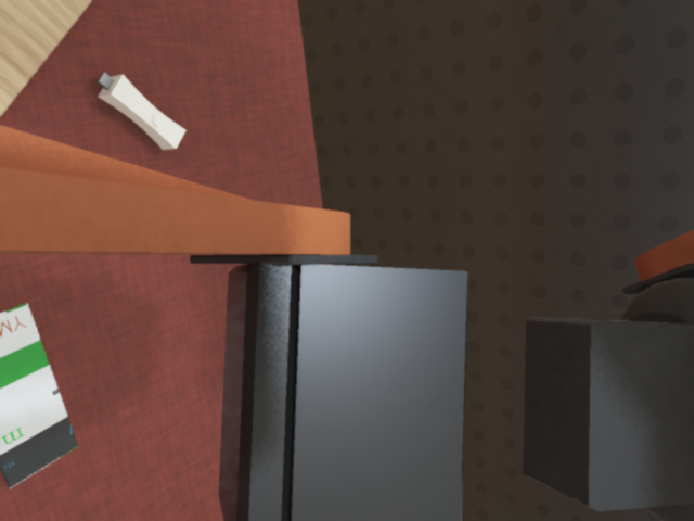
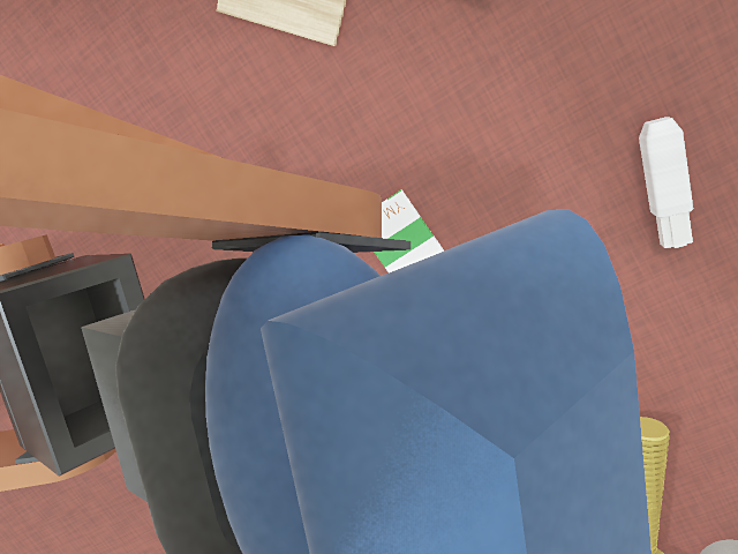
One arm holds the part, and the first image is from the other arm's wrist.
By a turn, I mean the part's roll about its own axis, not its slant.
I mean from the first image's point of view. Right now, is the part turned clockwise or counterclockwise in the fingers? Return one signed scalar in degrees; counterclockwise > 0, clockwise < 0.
-16

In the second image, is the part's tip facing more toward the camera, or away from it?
Away

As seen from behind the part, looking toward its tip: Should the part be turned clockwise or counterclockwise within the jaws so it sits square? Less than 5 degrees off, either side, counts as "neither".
Clockwise

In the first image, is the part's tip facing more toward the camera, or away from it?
Toward
